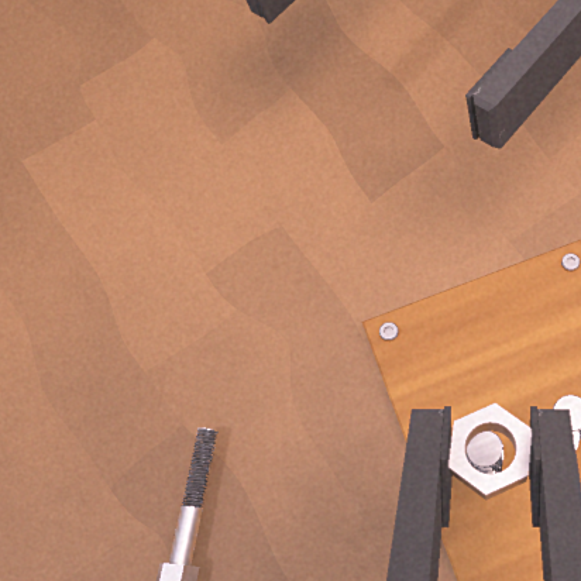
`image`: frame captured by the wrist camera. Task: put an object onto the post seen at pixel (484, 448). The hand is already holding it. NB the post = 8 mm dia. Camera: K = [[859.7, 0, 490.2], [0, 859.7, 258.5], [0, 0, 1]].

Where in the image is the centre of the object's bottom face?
[490, 455]
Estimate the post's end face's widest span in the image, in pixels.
38
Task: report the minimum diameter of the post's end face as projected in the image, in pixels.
37
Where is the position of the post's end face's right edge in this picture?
[503, 448]
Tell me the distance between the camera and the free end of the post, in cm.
18.0 cm
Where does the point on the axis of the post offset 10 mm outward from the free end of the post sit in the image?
[484, 438]
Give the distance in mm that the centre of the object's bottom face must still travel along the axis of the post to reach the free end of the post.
Hard to tell from nearly end-on: about 24 to 43 mm. A look from the side would help.
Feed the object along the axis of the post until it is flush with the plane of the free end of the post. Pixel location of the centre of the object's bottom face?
[490, 484]
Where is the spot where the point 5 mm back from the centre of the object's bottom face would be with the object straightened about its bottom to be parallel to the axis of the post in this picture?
[490, 450]
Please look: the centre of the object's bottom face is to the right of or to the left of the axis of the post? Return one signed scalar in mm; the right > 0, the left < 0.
1.3
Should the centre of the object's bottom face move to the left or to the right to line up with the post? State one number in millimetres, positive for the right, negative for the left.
-1.3
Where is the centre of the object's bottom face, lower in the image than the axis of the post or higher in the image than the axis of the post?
Lower
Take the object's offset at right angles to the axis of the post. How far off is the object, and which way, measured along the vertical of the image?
7.2 mm toward the bottom
